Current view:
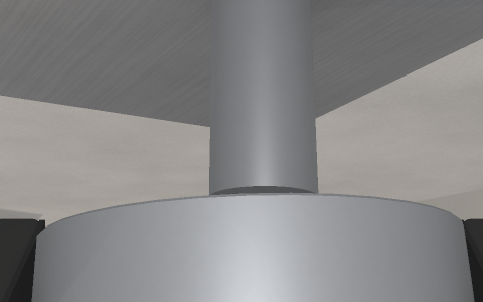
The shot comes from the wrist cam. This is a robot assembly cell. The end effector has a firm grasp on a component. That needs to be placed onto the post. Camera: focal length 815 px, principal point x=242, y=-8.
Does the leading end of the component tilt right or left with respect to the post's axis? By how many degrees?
left, 1.6°
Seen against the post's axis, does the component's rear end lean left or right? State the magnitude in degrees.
right, 1.6°
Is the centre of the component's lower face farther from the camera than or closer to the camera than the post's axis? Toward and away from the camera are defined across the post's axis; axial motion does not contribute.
closer
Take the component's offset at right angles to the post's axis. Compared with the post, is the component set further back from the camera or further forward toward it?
Further forward
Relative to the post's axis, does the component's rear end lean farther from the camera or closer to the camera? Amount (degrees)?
closer, 0.3°
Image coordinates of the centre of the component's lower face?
x=250, y=238
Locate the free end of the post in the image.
x=263, y=198
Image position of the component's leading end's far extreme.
x=251, y=266
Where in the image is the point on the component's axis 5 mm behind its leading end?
x=251, y=278
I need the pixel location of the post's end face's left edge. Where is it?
x=209, y=198
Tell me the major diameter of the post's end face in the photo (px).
109 px
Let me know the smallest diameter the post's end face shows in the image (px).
23 px
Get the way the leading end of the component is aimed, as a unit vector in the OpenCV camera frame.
[-0.03, -0.90, 0.44]
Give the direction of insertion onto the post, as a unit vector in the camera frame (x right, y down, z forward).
[0.00, -0.90, 0.43]
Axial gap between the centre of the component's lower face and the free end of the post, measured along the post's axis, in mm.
8.1 mm
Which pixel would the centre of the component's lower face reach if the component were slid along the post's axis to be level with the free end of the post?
x=250, y=176
